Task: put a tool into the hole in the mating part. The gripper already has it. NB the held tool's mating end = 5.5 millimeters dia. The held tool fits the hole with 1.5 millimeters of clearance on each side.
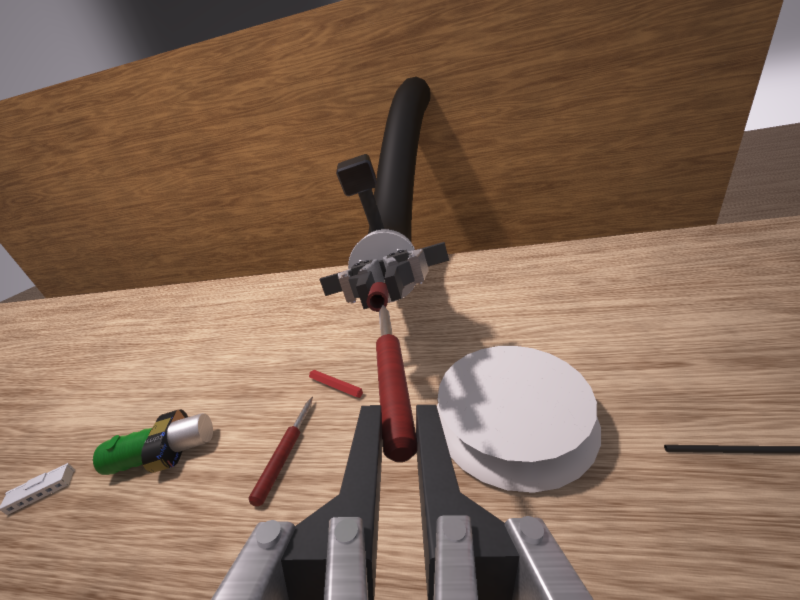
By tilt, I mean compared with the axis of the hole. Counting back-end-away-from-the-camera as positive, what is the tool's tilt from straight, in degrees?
11.4 degrees
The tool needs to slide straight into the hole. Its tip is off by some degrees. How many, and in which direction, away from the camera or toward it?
11.4 degrees, toward the camera.
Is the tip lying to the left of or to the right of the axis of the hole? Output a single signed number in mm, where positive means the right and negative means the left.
3.6
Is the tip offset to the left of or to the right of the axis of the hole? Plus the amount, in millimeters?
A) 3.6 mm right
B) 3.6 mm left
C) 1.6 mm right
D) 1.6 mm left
A
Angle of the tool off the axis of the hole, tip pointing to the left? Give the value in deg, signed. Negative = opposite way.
7.8
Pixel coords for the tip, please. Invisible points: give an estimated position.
[383, 305]
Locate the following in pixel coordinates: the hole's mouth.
[377, 301]
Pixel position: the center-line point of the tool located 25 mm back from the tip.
[386, 331]
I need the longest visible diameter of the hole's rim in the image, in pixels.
15 px
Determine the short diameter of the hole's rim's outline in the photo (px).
14 px
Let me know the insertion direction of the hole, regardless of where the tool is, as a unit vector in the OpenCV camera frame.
[-0.01, -0.26, 0.96]
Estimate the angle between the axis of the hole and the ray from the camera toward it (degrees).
15.9°
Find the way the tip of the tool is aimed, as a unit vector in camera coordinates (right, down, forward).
[-0.10, -0.47, 0.88]
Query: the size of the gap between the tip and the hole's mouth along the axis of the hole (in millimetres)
8.7 mm
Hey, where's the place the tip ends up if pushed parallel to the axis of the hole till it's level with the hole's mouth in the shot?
[383, 301]
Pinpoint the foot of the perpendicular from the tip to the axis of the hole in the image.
[376, 306]
